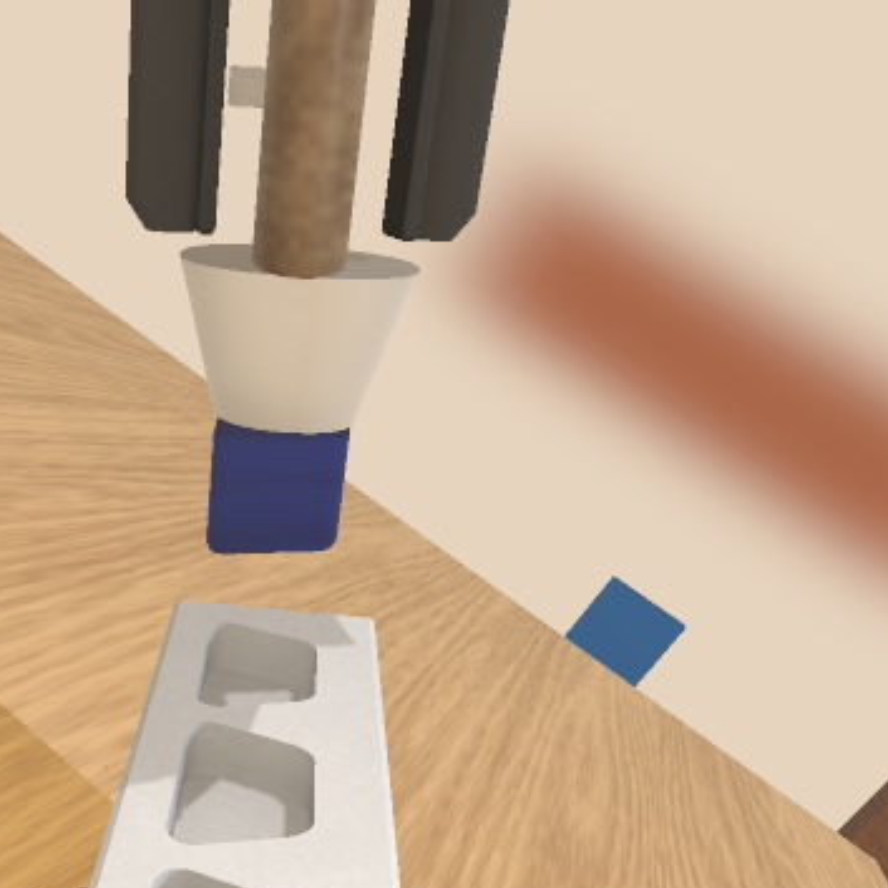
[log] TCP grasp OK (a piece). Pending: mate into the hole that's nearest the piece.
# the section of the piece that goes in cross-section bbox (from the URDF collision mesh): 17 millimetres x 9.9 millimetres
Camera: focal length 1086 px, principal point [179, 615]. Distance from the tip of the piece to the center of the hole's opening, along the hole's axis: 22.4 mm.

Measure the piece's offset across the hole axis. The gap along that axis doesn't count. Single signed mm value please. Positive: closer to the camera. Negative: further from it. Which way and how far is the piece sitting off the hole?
-4.5

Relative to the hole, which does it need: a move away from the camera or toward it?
toward

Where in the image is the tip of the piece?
[274, 521]

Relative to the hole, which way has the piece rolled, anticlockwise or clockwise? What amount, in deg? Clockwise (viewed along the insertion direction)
0 degrees

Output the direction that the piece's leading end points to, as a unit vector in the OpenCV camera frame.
[-0.05, 0.90, 0.43]

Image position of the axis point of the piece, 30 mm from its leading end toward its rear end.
[312, 116]

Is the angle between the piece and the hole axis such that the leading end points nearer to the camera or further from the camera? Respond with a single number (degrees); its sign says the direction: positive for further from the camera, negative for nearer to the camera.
0

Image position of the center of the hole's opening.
[245, 782]

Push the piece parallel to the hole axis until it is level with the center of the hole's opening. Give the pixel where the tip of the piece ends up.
[251, 755]
